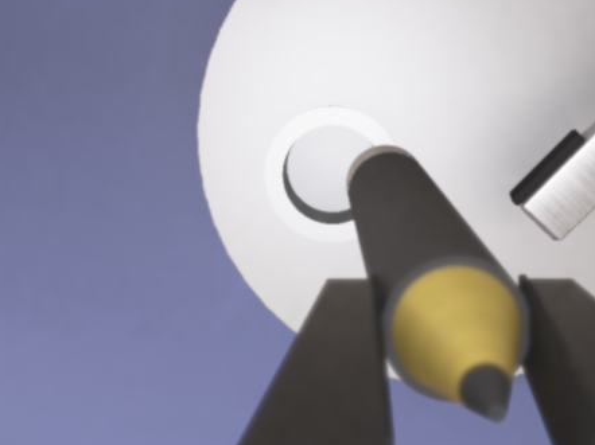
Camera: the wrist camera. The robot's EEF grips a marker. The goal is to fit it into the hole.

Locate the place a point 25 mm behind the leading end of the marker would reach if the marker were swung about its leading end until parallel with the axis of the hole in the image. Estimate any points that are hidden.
(392, 194)
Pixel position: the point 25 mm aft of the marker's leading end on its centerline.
(395, 205)
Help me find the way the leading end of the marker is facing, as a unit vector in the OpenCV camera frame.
[-0.03, -0.12, 0.99]
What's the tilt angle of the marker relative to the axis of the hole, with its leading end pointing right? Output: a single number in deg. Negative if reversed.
-1
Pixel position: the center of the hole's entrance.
(332, 174)
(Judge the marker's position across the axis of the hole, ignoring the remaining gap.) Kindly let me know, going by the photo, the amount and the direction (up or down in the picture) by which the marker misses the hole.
Down, 0.7 mm
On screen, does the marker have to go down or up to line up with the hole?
Up
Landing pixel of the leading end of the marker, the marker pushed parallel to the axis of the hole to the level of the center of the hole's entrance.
(381, 178)
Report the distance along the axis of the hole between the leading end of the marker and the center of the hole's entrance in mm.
Hard to tell from nearly end-on: roughly 6 to 29 mm. A look from the side would settle it.
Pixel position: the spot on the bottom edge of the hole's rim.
(332, 224)
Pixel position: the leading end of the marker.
(385, 183)
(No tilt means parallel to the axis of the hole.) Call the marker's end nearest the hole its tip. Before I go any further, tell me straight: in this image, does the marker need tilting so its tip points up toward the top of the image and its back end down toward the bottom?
No
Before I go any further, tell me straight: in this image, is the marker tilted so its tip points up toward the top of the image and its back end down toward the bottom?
Yes
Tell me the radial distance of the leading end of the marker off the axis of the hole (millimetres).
9.8
